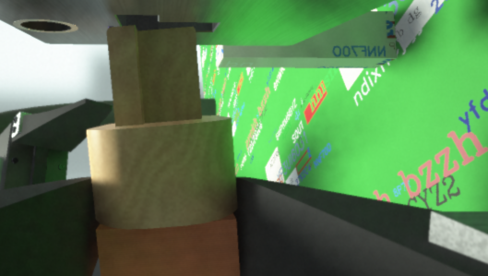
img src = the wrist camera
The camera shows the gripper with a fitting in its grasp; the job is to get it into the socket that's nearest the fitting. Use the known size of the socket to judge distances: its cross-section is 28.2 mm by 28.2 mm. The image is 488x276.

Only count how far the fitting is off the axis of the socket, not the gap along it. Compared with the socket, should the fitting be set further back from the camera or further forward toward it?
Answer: Further forward
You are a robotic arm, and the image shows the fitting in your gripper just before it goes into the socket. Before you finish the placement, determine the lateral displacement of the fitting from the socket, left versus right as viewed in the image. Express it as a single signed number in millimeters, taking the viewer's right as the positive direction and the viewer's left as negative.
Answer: -5 mm
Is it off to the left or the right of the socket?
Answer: left
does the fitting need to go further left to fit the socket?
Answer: no
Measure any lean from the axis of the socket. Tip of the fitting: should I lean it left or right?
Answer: Right.
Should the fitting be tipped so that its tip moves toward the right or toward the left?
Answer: Its tip should move toward the right.
